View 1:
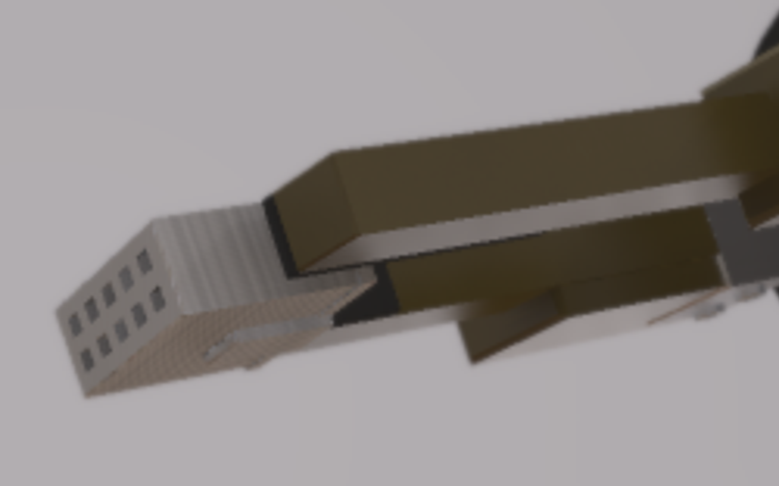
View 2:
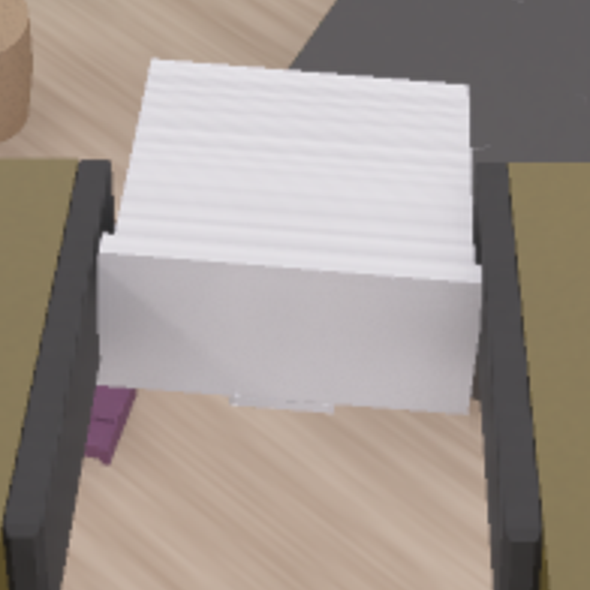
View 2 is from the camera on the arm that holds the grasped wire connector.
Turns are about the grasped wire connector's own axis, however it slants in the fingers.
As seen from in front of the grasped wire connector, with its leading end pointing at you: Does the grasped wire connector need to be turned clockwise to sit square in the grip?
Yes
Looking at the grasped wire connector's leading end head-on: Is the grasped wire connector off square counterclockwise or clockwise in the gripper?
Counterclockwise
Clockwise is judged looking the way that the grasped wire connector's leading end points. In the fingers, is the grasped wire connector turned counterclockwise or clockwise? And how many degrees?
4 degrees clockwise
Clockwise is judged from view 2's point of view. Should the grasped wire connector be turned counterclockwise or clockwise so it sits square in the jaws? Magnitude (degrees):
4 degrees counterclockwise
